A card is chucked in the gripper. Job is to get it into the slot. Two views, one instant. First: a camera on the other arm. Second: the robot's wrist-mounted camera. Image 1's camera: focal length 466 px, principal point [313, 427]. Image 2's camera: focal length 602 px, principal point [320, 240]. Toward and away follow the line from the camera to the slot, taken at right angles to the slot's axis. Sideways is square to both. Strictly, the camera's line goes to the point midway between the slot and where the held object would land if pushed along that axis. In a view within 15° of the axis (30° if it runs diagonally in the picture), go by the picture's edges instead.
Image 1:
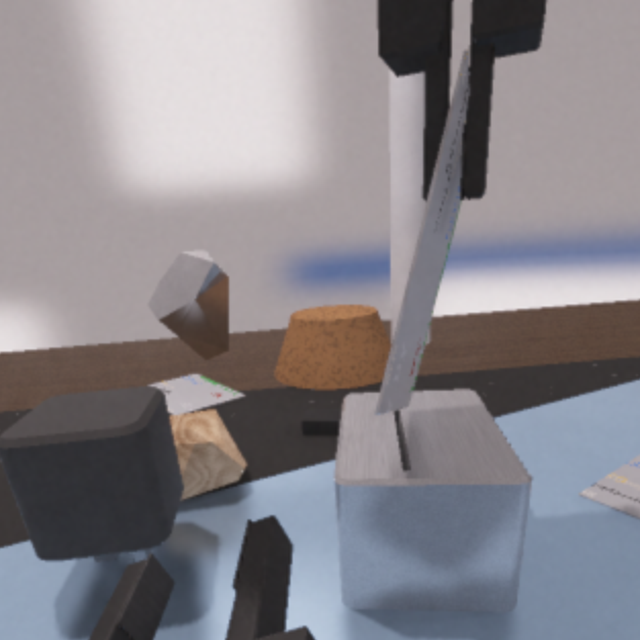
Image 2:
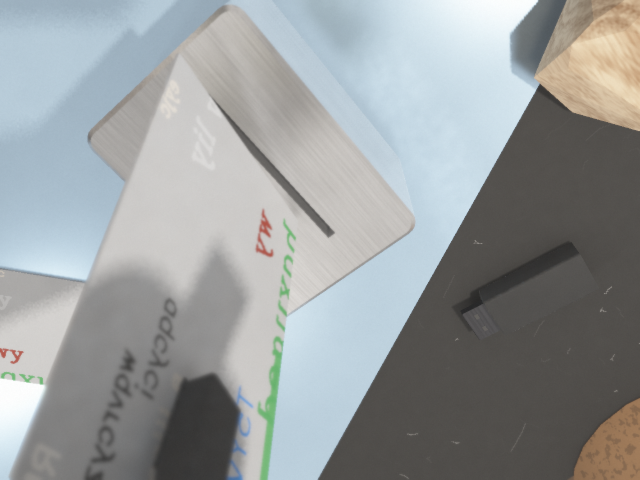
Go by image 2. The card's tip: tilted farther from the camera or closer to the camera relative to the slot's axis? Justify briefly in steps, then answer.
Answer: If it were straight, the card would be seen about 21° from end-on
It's seen about 42° from end-on
Its back end leans 42 - 21 = 21° farther from the camera, so its tip points closer to the camera
So: Closer

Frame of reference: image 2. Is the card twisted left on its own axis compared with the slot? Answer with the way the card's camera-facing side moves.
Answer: No

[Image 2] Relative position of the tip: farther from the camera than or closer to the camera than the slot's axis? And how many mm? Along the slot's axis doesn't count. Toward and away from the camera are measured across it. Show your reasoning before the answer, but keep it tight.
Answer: Image 2: tip at [244, 147], slot at [263, 160]
Image 1: tip at [394, 410], slot at [400, 430]
Let g be the gap along the axis, d the offset away from image 2's camera, and s the offset to the right in image 2
s ≈ -5.2 mm
In image 2 it looks -1.5 mm out along the axis: 0.36 g + 0.93 d + 0.04 s = -1.5
In image 1 it looks 6.4 mm out along the axis: 0.92 g + 0.22 d + 0.34 s = 6.4
Solving: g = 10.2 mm, d = -5.3 mm
So: Closer, 5.3 mm

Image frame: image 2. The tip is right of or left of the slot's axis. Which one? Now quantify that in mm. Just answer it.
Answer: Left, 5.2 mm
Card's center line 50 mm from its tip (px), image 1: [436, 245]
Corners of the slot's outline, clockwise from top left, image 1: [392, 402], [398, 401], [411, 470], [402, 470]
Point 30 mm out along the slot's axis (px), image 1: [400, 341]
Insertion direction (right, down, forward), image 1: [0.07, 0.92, 0.39]
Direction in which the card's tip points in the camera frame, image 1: [-0.22, 0.96, 0.16]
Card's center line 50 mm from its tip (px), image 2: [204, 328]
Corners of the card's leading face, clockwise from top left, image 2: [179, 59], [183, 57], [295, 216], [292, 217]
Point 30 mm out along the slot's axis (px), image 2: [247, 209]
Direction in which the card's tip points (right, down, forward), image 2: [0.06, -0.75, 0.65]
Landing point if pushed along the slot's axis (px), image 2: [250, 133]
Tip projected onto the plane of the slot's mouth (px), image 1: [394, 439]

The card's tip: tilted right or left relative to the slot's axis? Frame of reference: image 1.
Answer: Left

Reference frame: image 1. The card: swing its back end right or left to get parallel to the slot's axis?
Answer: Left

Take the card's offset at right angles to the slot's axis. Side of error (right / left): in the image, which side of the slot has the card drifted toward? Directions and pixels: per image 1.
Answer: Left
